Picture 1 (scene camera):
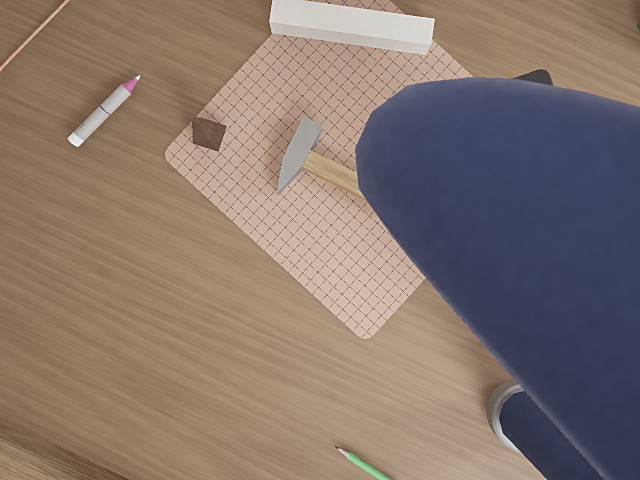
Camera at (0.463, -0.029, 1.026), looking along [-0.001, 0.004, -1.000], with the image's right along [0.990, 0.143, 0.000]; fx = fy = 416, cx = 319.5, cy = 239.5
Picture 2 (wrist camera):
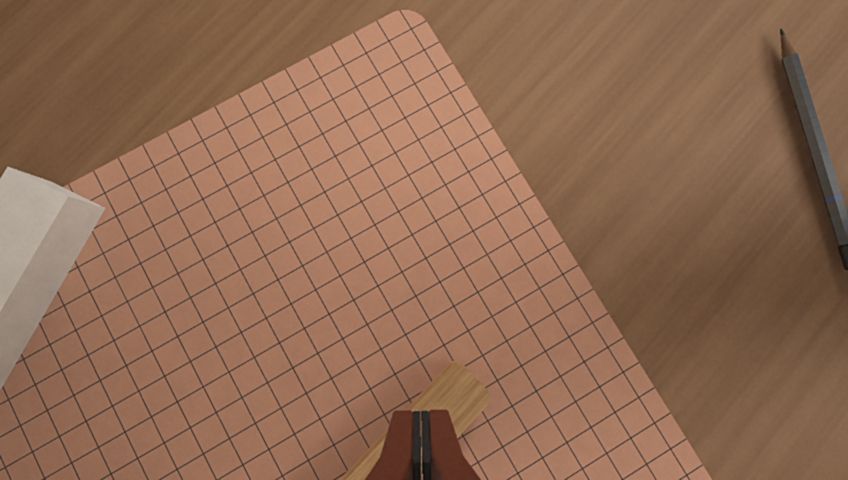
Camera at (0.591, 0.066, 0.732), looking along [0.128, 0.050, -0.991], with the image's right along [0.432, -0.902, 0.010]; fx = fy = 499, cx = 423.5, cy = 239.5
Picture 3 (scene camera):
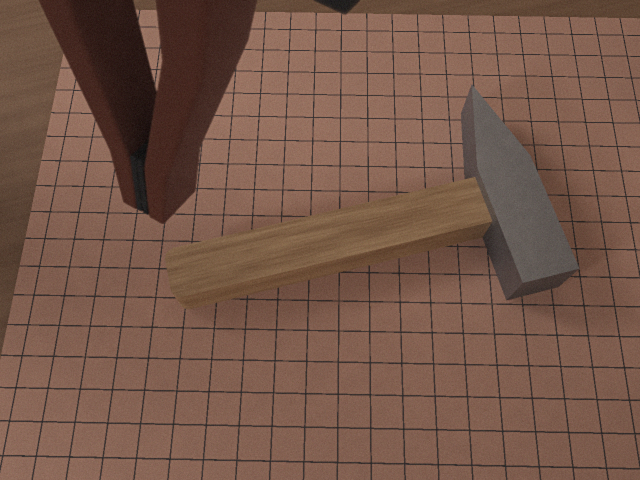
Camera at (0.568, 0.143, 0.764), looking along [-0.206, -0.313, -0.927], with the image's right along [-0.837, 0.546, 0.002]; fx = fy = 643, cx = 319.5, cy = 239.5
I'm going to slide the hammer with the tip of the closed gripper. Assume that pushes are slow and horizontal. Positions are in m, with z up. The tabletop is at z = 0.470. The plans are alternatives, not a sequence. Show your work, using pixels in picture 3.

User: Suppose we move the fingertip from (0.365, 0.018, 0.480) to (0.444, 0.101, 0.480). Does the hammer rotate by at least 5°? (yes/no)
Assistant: Center of mass: (493, 208)
Path: (509, 65) to (490, 263)
Looking along the push, its line passes 0.002 m left of the center of mass.
The fingertip meets that side 48° from head-on, so it slides along it, and the force ends up right of the center of mass.
That turns it counterclockwise.
Answer: yes

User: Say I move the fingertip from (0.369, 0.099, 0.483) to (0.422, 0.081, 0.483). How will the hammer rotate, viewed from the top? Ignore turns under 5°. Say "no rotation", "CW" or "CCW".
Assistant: Center of mass: (493, 208)
Path: (610, 179) to (503, 204)
Looking along the push, its line passes 0.001 m right of the center of mass.
That leaves almost no lever to turn it.
Answer: no rotation

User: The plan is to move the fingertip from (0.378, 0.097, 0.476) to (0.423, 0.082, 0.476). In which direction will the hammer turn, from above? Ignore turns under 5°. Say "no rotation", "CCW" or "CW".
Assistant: Center of mass: (493, 208)
Path: (587, 192) to (497, 213)
Looking along the push, its line passes 0.001 m left of the center of mass.
That leaves almost no lever to turn it.
Answer: no rotation
